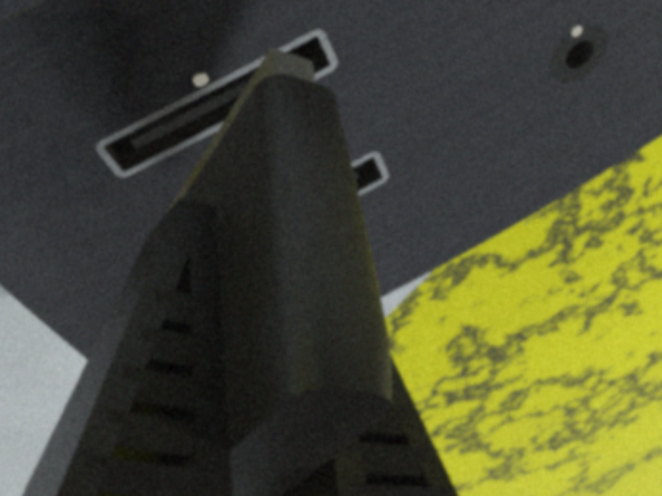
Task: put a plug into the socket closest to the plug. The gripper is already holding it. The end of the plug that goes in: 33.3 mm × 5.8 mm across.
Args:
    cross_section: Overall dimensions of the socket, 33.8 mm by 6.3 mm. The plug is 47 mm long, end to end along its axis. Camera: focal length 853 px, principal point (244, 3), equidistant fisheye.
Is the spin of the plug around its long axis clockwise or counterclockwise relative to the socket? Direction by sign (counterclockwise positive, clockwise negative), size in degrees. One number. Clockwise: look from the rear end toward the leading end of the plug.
+41
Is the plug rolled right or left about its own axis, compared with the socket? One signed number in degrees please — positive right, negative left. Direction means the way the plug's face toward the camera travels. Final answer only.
-41
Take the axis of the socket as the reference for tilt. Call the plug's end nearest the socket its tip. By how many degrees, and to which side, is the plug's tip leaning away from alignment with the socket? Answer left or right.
12 degrees, right
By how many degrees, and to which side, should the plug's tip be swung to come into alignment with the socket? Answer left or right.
12 degrees, left
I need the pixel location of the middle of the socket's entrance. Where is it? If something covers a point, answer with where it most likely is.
(217, 106)
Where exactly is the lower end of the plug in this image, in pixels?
(232, 143)
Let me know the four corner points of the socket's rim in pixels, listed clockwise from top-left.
(102, 146), (317, 34), (331, 65), (123, 172)
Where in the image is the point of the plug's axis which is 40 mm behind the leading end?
(254, 411)
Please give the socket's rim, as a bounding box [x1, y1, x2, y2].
[102, 34, 331, 172]
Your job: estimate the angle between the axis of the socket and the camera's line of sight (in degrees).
42 degrees
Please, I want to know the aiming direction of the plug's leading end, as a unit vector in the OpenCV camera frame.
[-0.07, -0.57, 0.82]
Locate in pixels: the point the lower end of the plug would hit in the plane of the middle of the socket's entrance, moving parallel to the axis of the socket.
(217, 106)
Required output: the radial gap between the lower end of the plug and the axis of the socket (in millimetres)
0.1 mm
